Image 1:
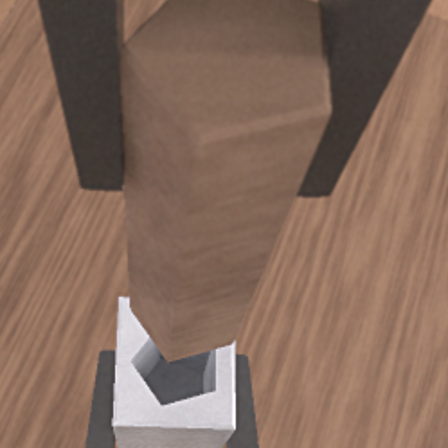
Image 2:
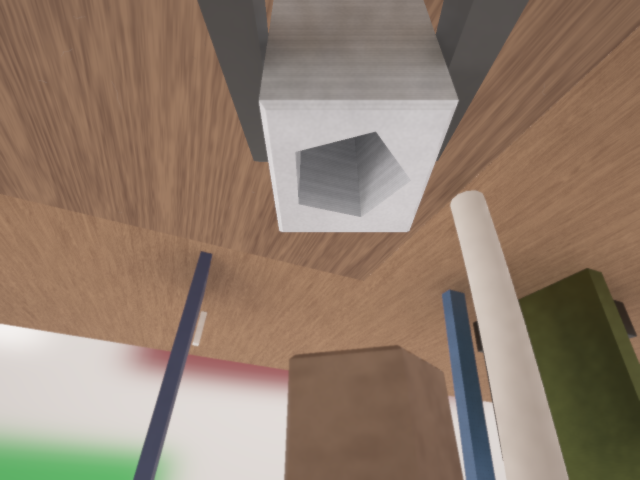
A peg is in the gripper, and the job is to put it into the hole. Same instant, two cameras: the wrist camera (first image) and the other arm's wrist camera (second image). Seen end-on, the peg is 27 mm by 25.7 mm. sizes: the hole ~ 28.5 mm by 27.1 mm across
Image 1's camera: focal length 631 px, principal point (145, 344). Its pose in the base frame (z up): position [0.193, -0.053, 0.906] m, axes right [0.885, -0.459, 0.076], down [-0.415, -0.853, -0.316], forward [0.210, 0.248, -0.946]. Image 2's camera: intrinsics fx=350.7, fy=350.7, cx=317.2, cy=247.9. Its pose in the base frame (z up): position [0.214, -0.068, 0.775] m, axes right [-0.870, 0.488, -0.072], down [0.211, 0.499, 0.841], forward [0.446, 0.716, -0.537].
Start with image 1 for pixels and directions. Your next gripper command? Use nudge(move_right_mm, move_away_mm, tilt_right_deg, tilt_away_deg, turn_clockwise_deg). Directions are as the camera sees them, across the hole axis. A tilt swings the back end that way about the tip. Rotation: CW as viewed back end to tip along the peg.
nudge(0.0, 0.0, 0, 0, 0)

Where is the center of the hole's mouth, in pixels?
(177, 362)

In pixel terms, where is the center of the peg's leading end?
(186, 312)

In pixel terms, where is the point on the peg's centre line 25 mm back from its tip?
(194, 270)

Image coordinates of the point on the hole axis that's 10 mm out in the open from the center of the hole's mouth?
(179, 353)

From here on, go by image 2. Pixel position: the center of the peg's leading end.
(359, 367)

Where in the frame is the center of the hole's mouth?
(348, 180)

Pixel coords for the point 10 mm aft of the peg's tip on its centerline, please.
(364, 433)

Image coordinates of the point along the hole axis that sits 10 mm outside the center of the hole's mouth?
(350, 213)

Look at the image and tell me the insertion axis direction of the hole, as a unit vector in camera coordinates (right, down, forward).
[0.00, -0.84, 0.54]

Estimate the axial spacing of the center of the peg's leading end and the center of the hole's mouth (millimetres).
43 mm

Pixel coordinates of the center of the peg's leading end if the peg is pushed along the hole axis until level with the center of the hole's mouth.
(348, 180)

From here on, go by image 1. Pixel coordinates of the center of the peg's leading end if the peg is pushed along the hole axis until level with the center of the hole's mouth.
(177, 362)

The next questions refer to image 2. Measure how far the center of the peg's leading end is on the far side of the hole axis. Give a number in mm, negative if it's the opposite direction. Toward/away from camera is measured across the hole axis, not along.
0

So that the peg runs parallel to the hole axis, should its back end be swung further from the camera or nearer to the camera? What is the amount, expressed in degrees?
0°

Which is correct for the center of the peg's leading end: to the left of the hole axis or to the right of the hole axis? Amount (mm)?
0 mm
